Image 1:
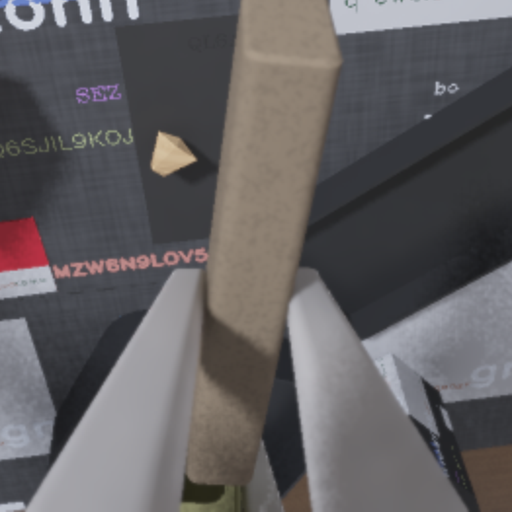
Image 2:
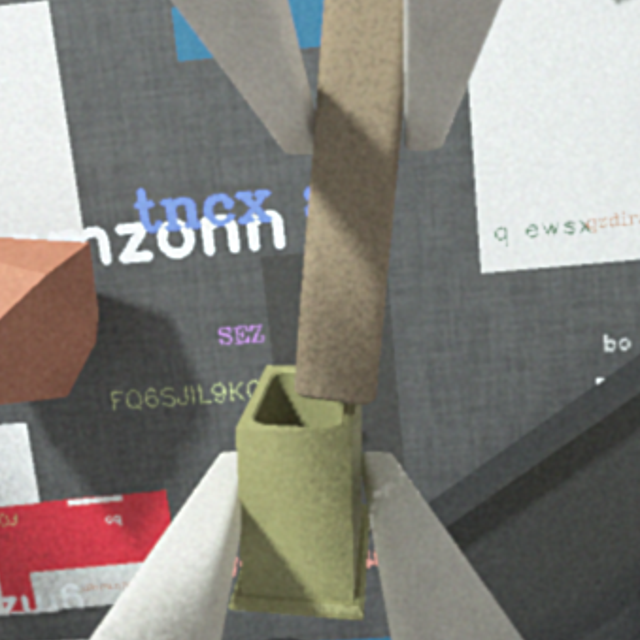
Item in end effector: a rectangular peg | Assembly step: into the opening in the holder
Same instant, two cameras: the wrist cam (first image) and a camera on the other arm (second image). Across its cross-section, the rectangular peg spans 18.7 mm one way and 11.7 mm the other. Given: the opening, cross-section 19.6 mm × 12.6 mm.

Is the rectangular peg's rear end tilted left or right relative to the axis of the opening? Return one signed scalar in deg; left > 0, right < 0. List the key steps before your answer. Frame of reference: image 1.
Leading end at (220, 431)
50 mm back along its center line: (253, 235)
If it were straight, that would be at (221, 233)
The difference has a component of 31.6 px right
At about 6.69 px/mm, that's 31.6 / 6.69 = 4.7 mm
Its rear end leans asin(4.7 / 50) = 5° that way, so its leading end points left
Answer: -5
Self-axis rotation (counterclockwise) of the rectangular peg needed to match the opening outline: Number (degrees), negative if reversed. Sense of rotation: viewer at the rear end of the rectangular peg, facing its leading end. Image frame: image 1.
-1
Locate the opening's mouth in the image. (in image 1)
(191, 442)
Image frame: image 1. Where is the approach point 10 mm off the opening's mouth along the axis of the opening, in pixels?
(190, 409)
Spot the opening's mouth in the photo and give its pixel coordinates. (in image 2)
(304, 395)
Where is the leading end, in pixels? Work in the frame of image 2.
(338, 376)
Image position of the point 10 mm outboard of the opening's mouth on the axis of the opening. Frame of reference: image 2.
(303, 333)
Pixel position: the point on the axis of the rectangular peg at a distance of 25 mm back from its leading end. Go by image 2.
(352, 216)
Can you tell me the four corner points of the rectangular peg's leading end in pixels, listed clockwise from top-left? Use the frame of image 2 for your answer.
(311, 352), (373, 359), (370, 406), (297, 396)
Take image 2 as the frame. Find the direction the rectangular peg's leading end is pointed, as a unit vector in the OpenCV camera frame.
[-0.08, 0.99, 0.15]
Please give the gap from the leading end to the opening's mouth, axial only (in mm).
3.1
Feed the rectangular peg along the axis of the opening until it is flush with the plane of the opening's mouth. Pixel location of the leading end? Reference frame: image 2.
(338, 396)
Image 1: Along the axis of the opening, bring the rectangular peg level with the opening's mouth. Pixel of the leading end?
(220, 441)
